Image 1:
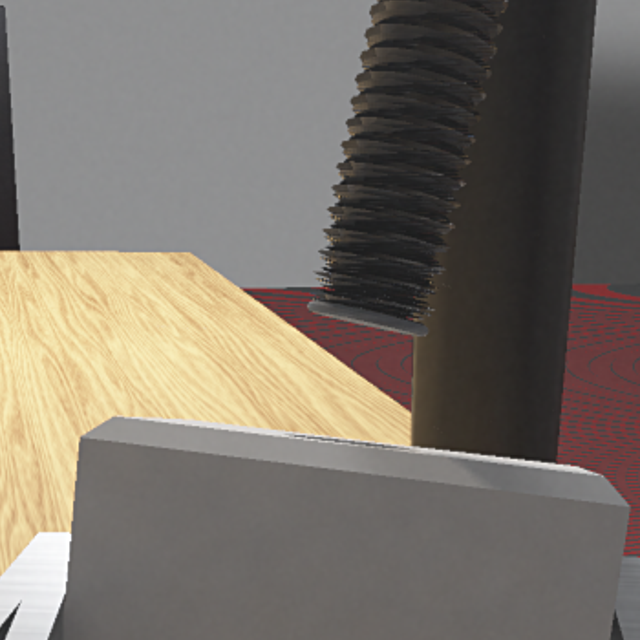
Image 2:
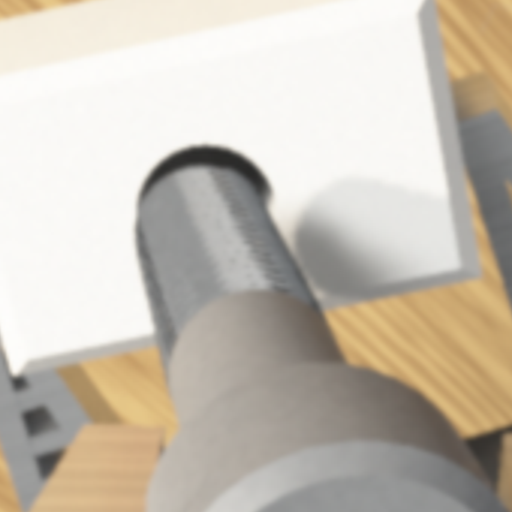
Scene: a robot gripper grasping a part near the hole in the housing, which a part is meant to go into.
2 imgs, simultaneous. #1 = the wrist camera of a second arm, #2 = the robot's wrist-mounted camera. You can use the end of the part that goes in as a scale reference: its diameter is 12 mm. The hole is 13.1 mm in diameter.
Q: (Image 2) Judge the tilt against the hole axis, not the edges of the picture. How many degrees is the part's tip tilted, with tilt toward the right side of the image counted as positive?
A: -7°
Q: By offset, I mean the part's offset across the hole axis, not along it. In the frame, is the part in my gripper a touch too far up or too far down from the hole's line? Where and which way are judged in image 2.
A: up
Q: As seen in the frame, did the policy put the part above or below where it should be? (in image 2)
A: Above
